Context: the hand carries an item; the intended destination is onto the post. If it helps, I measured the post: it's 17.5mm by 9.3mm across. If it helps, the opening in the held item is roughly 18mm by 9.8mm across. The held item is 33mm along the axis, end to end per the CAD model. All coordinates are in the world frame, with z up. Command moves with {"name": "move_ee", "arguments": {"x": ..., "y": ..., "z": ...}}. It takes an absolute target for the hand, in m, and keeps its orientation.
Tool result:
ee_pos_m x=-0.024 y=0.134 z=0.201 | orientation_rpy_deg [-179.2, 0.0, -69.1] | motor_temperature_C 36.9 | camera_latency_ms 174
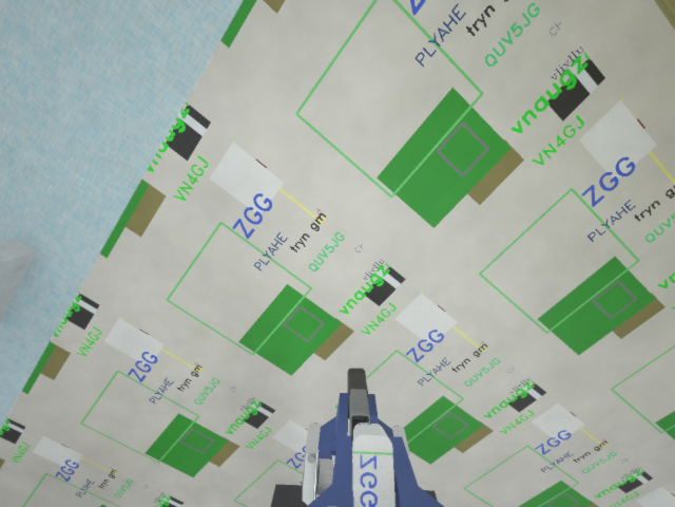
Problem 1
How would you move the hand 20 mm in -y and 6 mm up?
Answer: {"name": "move_ee", "arguments": {"x": -0.024, "y": 0.114, "z": 0.207}}
